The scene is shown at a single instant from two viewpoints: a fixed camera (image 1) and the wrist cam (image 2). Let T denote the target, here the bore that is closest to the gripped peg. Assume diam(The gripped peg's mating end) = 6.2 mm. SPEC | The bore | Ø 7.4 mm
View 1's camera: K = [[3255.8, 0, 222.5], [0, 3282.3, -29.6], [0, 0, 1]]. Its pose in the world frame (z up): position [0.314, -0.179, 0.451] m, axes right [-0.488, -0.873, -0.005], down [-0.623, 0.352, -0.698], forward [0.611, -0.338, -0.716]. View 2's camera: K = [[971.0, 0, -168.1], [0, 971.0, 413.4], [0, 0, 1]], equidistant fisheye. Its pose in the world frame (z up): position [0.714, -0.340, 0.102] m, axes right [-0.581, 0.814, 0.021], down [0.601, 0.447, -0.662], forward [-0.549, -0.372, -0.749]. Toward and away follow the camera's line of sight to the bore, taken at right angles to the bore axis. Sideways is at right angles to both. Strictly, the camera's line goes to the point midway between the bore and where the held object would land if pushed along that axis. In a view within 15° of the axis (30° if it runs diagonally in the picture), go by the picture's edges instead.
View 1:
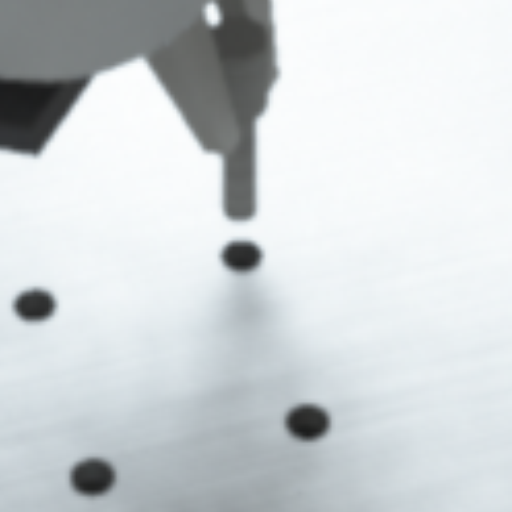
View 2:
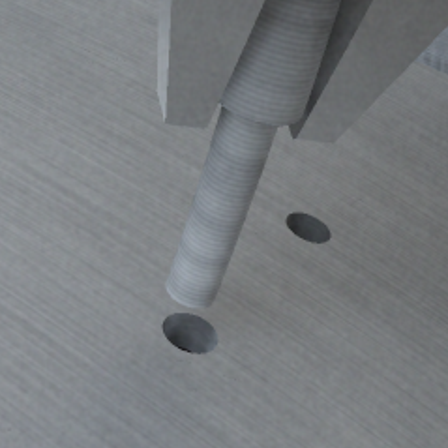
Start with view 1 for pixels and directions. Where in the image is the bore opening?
(241, 255)

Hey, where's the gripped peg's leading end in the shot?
(240, 208)

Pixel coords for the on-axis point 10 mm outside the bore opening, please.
(241, 217)

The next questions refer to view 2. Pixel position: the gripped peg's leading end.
(190, 290)

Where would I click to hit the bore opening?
(190, 332)

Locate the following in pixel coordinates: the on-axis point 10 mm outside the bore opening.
(212, 272)

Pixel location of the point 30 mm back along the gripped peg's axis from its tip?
(264, 69)

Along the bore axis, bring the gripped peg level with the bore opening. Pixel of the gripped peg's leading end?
(172, 340)

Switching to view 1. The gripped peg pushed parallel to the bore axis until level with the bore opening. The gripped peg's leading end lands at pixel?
(240, 240)

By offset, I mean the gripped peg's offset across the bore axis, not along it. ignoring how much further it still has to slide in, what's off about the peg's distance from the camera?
it's too far

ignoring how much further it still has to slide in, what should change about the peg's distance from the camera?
make it closer

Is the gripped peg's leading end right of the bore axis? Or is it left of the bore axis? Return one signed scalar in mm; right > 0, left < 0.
-0.2

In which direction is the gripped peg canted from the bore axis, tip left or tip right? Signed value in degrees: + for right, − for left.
0.6
